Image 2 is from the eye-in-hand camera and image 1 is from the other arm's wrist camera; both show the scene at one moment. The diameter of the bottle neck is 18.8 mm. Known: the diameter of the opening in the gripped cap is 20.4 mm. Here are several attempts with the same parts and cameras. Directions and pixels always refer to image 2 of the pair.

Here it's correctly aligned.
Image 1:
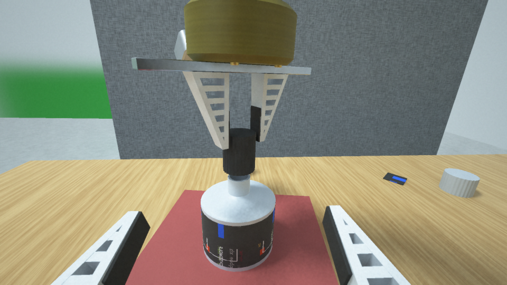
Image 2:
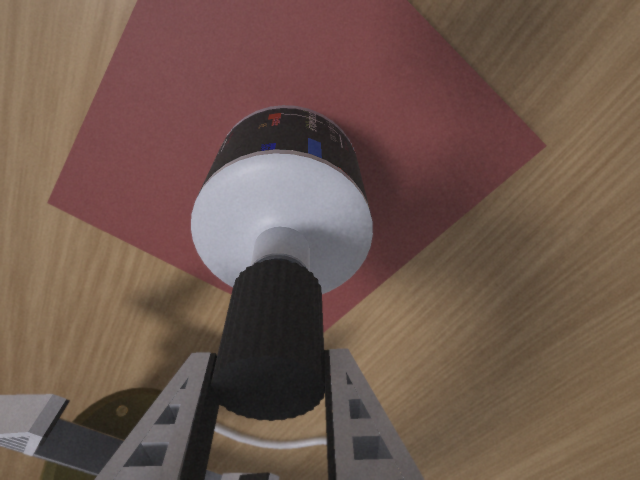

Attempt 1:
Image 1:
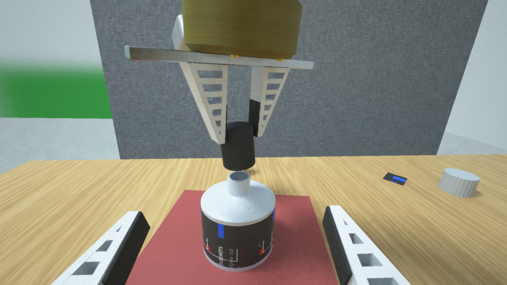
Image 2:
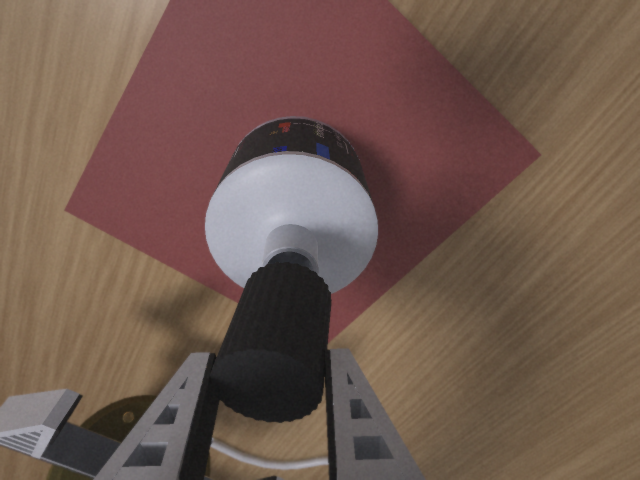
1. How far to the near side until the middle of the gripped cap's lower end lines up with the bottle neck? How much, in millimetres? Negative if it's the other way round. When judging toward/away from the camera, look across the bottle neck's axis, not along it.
0.5
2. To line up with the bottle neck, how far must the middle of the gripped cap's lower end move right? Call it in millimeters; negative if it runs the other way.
0.0
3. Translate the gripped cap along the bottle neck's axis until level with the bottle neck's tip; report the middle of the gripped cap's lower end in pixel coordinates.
(289, 272)
